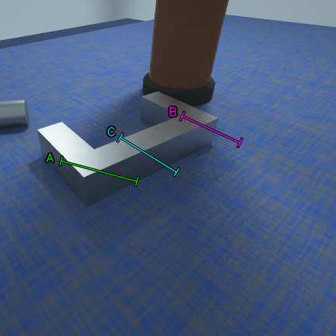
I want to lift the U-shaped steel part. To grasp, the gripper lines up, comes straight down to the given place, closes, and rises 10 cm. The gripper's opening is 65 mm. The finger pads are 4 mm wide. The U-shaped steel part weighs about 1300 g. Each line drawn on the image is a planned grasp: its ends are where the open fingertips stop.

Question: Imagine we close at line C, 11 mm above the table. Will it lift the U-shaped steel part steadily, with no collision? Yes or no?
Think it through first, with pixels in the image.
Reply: Open fingertips: [120, 137] and [176, 172]
Way in: clear.
The fingers overlap it by 17 mm from their tips.
Width at the pads: 23 mm
Once gripped, the pads press on it head-on.
Weight: about 1300 g
Center of mass: [136, 142], 16 mm horizontally from the middle of where it's gripped
The pads can hold that.
Answer: Yes
